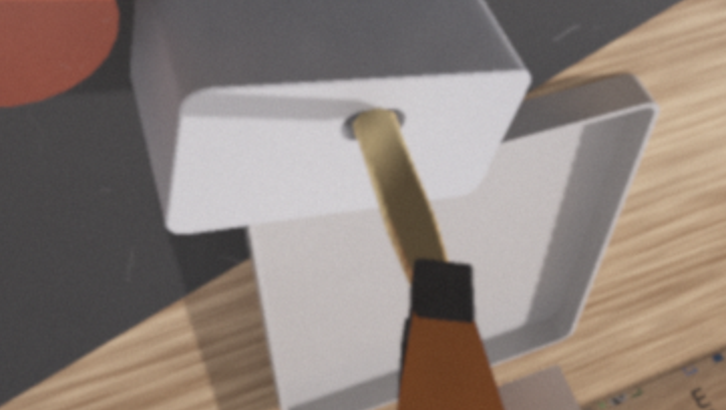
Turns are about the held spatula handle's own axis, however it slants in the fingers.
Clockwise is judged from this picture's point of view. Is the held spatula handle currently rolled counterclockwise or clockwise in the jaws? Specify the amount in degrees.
counterclockwise, 21 degrees
